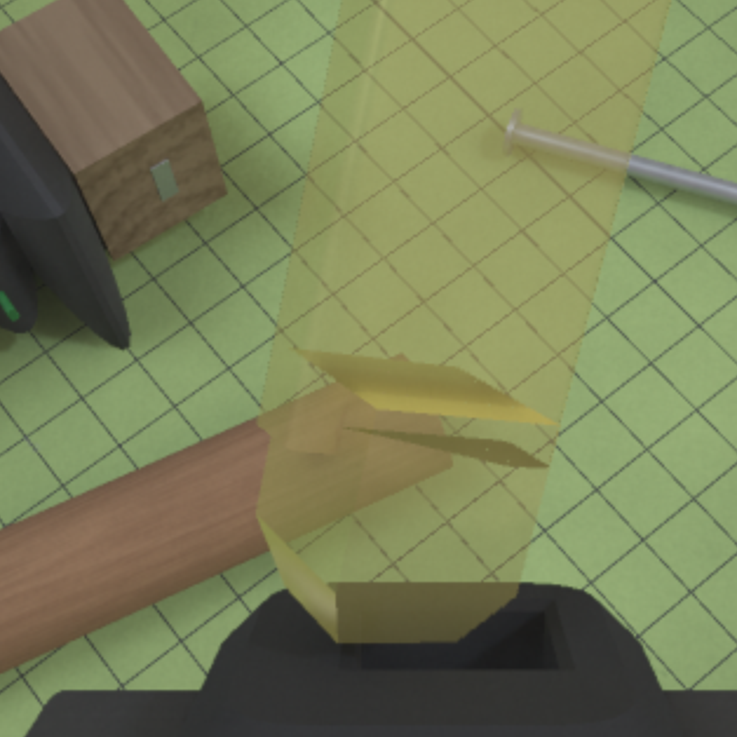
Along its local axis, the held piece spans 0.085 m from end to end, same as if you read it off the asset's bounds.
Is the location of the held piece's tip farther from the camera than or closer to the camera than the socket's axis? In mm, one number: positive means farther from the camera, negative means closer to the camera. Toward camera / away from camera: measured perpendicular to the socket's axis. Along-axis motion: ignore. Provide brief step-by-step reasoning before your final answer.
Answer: Tip at [369, 613], socket at [454, 631]
Gap along the axis ≈ 1.7 mm
Pushed straight in, it lands at [369, 645]
Its miss has a component of 13.9 px closer to the camera
Scale that way ≈ 6.55 px/mm
Offset = 13.9 / 6.55 = 2.1 mm
Answer: -2.1
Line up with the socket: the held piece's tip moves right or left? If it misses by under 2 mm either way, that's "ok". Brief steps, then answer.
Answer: Tip at [369, 613], socket at [454, 631]
Gap along the axis ≈ 1.7 mm
Pushed straight in, it lands at [369, 645]
Its miss has a component of 85.1 px left
Scale that way ≈ 19.69 px/mm
Offset = 85.1 / 19.69 = 4.3 mm
Answer: right
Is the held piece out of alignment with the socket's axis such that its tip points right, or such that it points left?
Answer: left
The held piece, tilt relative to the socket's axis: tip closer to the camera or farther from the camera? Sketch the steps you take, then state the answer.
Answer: If it were straight, the held piece would be seen about 72° from end-on
It's seen about 68° from end-on
Its rear end leans 72 - 68 = 4° closer to the camera, so its tip points farther from the camera
Answer: farther
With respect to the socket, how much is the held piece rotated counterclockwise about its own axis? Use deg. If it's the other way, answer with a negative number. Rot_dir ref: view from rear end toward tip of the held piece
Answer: 29
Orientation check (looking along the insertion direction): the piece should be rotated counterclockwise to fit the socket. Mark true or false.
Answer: False
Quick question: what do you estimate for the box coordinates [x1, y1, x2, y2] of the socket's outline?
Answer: [350, 601, 562, 666]
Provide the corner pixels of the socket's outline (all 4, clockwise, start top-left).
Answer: [361, 601], [544, 601], [562, 666], [350, 666]
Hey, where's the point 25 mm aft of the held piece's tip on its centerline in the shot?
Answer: [486, 107]
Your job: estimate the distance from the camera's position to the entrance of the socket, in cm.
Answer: 6.9 cm
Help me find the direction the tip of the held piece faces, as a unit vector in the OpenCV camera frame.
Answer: [-0.22, 0.94, 0.25]
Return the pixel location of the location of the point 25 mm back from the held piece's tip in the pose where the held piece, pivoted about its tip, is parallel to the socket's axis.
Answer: [364, 93]
